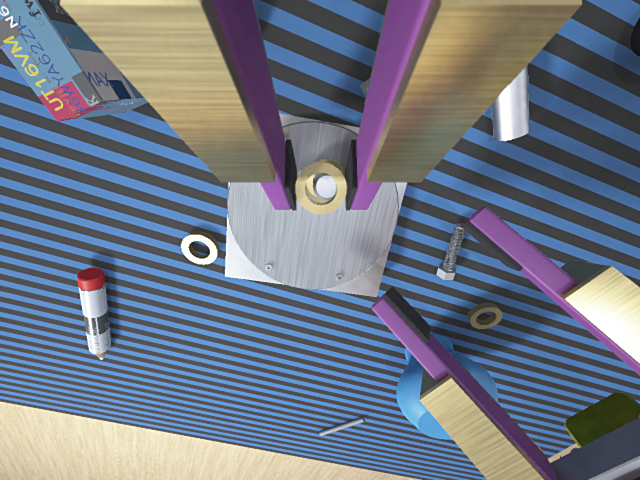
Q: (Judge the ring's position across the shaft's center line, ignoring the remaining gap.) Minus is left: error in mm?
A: -3.4 mm
